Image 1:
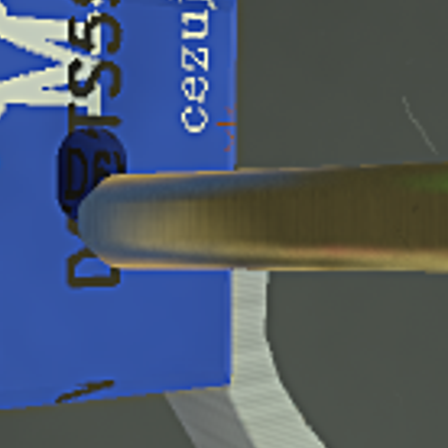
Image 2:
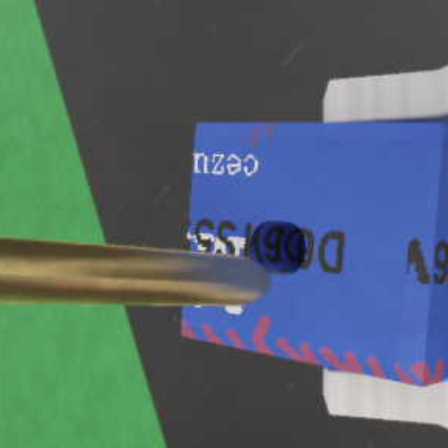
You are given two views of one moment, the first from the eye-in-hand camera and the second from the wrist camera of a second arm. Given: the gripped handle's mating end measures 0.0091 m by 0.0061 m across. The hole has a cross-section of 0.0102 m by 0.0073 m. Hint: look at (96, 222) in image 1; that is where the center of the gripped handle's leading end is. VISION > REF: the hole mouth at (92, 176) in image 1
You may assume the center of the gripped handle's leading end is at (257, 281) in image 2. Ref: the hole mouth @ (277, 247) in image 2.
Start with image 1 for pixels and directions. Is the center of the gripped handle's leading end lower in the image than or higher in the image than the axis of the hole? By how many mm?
4.5 mm lower

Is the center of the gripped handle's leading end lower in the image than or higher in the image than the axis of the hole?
Lower

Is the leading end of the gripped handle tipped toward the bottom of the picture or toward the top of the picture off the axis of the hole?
Down

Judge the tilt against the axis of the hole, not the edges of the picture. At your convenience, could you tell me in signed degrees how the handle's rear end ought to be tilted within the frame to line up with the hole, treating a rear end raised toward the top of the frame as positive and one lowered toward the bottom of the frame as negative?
-5°

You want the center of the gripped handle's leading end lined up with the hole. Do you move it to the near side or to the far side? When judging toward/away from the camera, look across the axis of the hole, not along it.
Far side

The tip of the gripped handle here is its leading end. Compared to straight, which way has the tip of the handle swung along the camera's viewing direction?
Toward the camera

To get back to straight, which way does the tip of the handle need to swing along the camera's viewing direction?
Away from the camera
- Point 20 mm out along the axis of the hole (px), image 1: (209, 187)
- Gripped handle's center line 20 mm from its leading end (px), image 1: (228, 220)
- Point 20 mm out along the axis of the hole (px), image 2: (162, 245)
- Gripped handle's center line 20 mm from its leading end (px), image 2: (117, 274)
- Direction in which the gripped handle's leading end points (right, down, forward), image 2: [0.60, 0.07, 0.80]
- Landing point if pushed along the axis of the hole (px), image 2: (297, 279)
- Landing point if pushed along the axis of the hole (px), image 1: (52, 216)
